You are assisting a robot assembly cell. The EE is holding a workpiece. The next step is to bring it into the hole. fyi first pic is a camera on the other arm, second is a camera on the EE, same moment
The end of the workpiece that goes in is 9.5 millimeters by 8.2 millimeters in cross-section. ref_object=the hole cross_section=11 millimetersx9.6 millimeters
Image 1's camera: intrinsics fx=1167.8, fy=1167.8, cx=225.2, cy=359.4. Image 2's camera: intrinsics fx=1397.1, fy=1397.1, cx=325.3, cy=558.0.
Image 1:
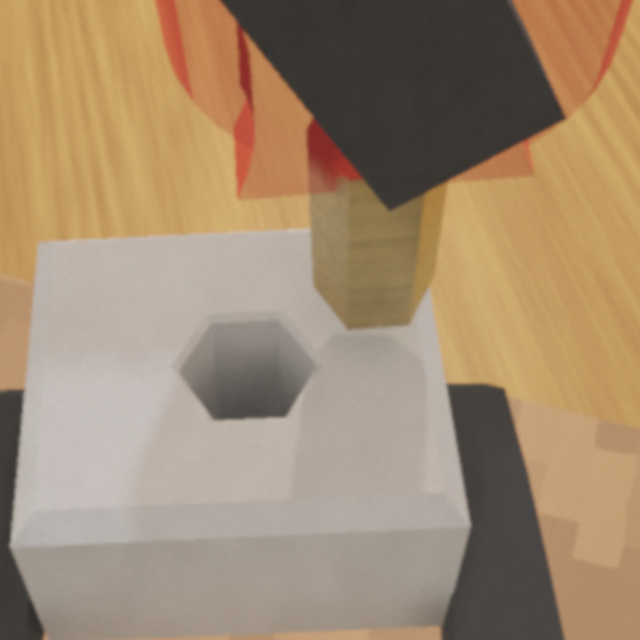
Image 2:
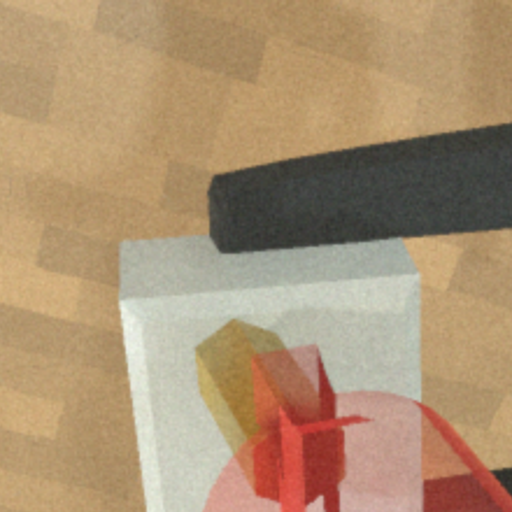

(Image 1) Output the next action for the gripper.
Tilt the workpiece's back end 2° to the right and 11° away from the viewer, pivoting on its leading end. Move the workpiece 9.7 mm to the left and 6.0 mm toward the viewer. Then guide it straight in.
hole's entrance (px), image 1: [247, 364]
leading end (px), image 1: [373, 284]
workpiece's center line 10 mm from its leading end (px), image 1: [376, 216]
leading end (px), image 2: [236, 360]
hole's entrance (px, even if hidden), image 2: [290, 434]
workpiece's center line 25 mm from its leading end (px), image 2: [314, 486]
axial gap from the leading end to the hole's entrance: 3.1 mm
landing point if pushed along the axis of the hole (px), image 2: [234, 348]
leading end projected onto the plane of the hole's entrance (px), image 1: [370, 308]
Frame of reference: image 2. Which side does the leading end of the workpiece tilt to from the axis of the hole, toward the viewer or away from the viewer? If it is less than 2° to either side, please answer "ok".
toward
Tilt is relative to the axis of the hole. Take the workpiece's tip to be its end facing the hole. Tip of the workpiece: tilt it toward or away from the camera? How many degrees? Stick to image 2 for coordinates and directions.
Away, 4°
